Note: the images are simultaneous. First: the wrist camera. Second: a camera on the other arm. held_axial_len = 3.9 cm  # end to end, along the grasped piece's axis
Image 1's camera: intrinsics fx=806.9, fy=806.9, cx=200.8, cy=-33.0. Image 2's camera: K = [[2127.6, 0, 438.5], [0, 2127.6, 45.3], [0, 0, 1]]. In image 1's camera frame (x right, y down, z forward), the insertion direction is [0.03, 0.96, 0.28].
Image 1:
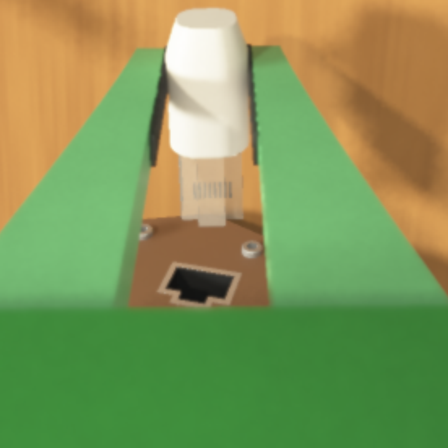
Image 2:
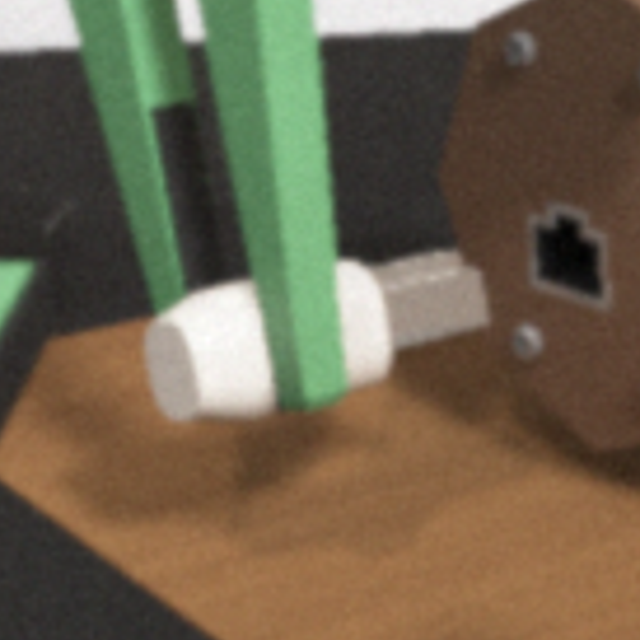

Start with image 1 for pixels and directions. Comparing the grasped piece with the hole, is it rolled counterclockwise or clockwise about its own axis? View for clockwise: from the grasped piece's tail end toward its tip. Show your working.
Across its tip, its midline runs from [182, 210] to [242, 209]
Matched to the hole, that would run from [183, 205] to [241, 214]
So it's rolled about 15° counterclockwise
Final answer: Counterclockwise
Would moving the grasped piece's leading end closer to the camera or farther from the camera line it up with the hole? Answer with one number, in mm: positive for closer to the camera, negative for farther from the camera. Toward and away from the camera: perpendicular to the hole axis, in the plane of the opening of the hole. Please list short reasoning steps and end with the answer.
Image 1: tip at [212, 210], hole at [200, 282]
Image 2: tip at [456, 297], hole at [568, 261]
Let g be the gap along the axis, d the offset away from image 1's camera, and s the offset to the right in image 1
s ≈ 2.9 mm
In image 1 it looks 12.9 mm out along the axis: 0.79 g + 0.61 d - 0.01 s = 12.9
In image 2 it looks 0.9 mm across the axis (down is positive): 1.0 d - 0.05 s = 0.9
Solving: g = 15.6 mm, d = 1.0 mm
Final answer: 1.0
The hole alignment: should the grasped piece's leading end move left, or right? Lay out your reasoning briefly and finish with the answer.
Tip at [212, 210], hole at [200, 282]
Gap along the axis ≈ 15.5 mm
Pushed straight in, it lands at [214, 278]
Its miss has a component of 15.0 px right
Scale that way ≈ 5.09 px/mm
Offset = 15.0 / 5.09 = 2.9 mm
Final answer: Left
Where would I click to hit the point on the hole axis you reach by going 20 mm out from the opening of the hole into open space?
[196, 192]
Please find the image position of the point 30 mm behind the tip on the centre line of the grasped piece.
[207, 65]
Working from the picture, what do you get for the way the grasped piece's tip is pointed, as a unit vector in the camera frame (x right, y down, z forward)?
[0.03, 0.96, 0.28]
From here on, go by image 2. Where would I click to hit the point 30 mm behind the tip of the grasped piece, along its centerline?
[242, 352]
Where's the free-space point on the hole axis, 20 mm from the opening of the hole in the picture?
[438, 294]
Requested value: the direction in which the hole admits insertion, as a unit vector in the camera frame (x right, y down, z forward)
[0.79, -0.13, 0.60]
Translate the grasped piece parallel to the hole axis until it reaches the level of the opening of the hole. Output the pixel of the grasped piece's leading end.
[555, 271]
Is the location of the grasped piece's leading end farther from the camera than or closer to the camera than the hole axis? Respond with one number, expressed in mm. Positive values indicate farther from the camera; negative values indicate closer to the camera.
3.0
